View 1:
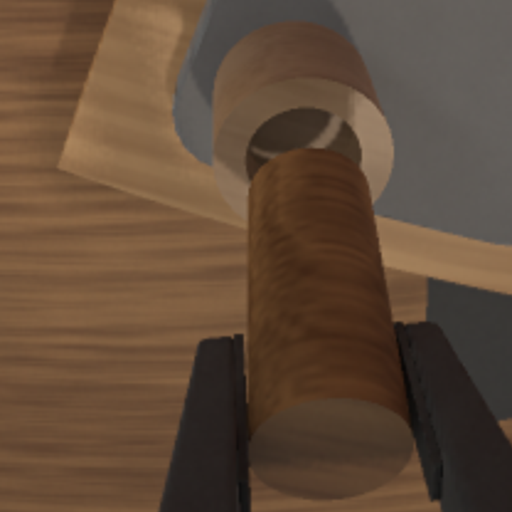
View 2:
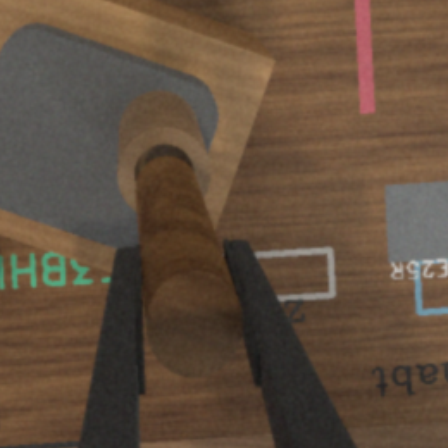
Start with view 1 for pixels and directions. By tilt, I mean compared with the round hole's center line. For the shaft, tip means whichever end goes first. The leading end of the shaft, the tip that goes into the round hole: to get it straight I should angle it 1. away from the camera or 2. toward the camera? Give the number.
1
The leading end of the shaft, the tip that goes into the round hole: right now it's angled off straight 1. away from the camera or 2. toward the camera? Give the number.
2
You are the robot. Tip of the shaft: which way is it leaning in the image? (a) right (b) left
a
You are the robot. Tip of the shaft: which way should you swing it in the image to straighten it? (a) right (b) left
b
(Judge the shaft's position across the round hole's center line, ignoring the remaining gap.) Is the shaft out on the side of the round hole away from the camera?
Yes
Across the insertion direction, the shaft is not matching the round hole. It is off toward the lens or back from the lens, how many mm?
Back from the lens, 1.4 mm.
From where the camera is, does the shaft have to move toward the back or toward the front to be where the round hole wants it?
front
